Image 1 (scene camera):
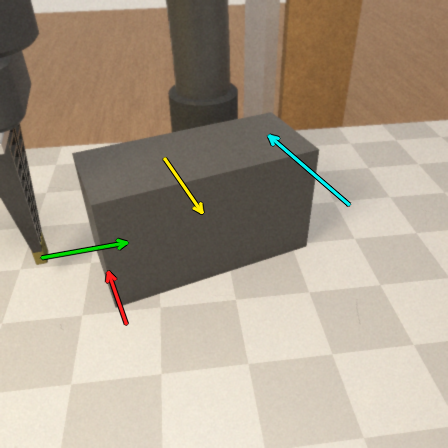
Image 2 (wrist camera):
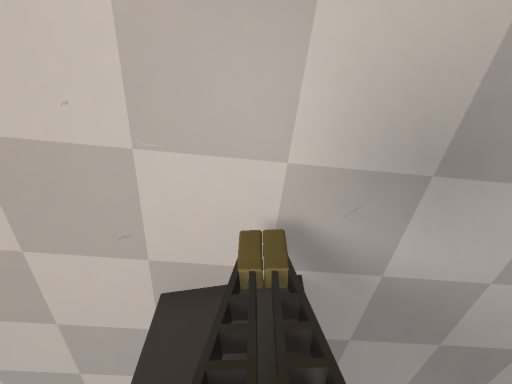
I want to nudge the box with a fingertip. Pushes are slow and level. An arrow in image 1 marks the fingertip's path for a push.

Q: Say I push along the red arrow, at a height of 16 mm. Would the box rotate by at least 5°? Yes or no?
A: Yes
